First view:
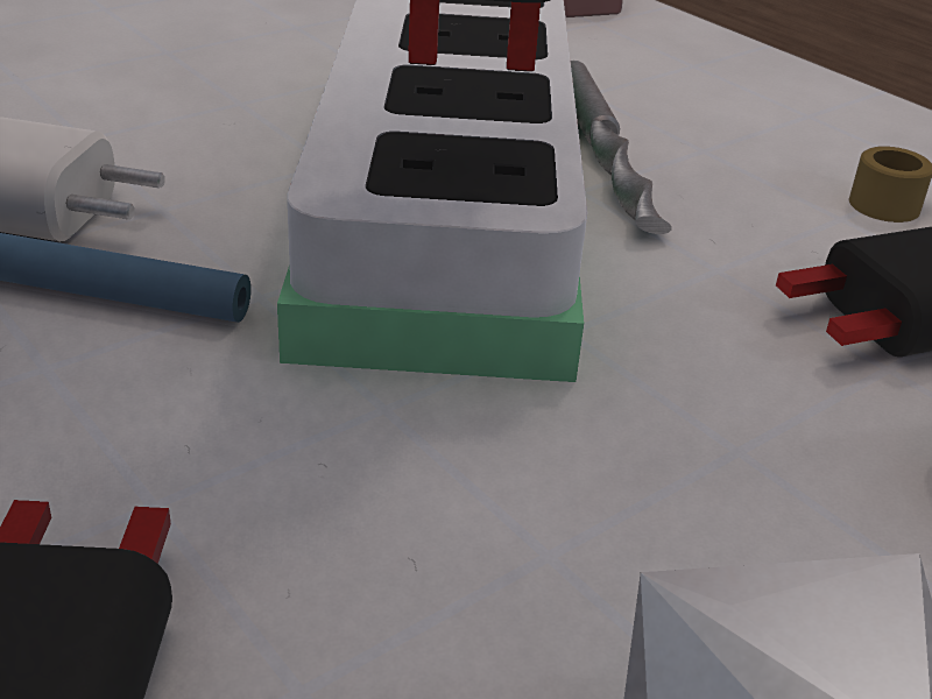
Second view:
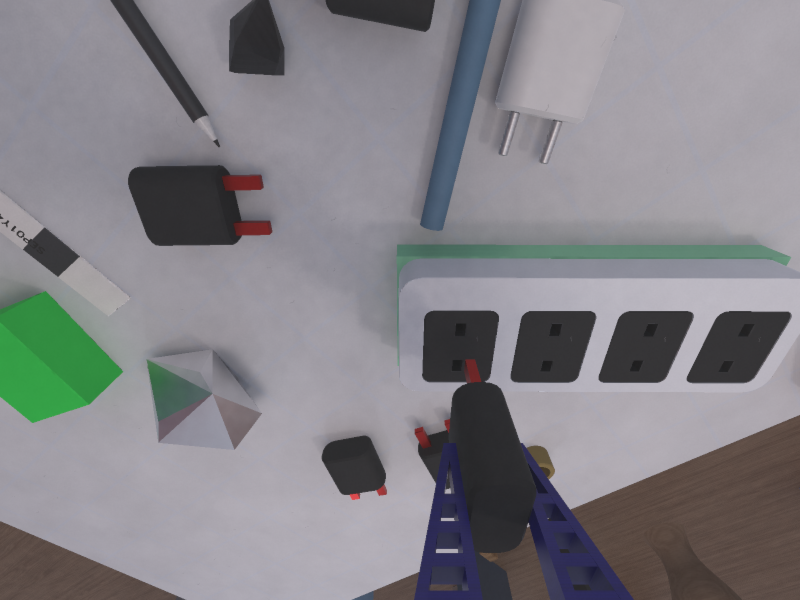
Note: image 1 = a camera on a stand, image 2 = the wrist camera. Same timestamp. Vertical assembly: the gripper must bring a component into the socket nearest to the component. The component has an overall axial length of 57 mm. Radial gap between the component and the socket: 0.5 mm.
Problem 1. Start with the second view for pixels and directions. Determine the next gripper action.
It's lined up and straight, so slide it straight in.
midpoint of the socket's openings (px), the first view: (463, 166)
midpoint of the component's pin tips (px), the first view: (471, 65)
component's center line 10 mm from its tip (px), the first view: (474, 21)
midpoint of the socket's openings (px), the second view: (458, 348)
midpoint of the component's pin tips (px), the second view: (467, 384)
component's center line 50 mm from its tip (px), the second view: (493, 497)
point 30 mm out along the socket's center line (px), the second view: (468, 392)
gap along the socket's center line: 25.0 mm
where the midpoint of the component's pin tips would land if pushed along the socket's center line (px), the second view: (459, 349)
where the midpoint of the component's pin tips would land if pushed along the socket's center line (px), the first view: (465, 166)
